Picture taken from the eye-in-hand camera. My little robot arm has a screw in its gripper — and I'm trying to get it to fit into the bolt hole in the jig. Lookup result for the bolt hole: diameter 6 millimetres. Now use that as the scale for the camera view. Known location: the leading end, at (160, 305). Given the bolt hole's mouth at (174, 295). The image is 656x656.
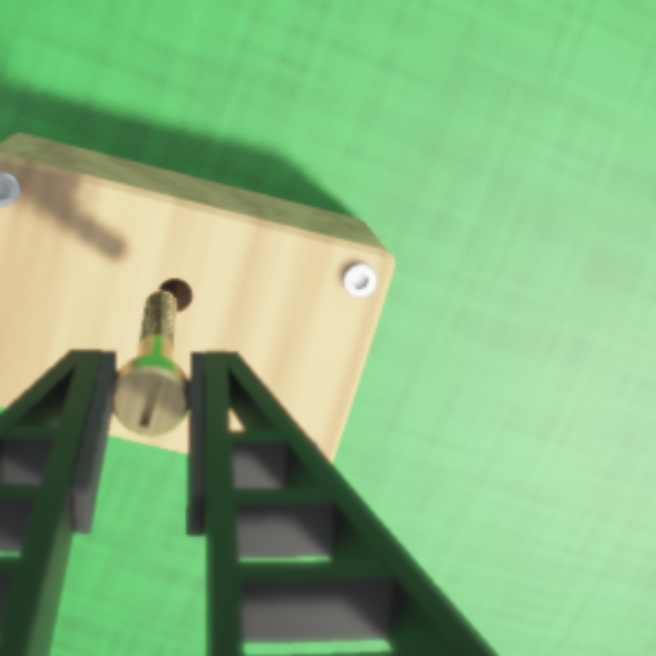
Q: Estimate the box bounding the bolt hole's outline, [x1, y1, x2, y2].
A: [156, 278, 192, 312]
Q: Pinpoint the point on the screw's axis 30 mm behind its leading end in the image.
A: (151, 387)
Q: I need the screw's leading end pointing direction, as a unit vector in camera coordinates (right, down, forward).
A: [0.01, -0.20, 0.98]
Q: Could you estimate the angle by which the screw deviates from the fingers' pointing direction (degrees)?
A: 0°
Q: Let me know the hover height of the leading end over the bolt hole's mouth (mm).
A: 12 mm
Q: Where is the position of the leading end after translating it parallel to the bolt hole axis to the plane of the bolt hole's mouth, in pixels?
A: (163, 284)
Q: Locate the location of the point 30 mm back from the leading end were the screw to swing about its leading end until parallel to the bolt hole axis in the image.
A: (152, 372)
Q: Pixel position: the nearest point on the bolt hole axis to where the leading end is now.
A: (173, 316)
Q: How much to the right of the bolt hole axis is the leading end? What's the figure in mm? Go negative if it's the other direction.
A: -2
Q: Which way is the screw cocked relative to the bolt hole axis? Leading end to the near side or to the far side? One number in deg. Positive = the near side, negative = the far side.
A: +4
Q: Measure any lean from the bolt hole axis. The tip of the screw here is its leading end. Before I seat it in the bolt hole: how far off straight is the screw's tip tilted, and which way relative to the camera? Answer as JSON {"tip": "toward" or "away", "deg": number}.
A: {"tip": "toward", "deg": 4}
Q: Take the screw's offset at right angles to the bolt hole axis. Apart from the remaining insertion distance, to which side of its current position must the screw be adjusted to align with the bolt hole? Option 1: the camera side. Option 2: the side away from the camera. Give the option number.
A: 2
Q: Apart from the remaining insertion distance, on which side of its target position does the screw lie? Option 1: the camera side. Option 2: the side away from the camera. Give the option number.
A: 1
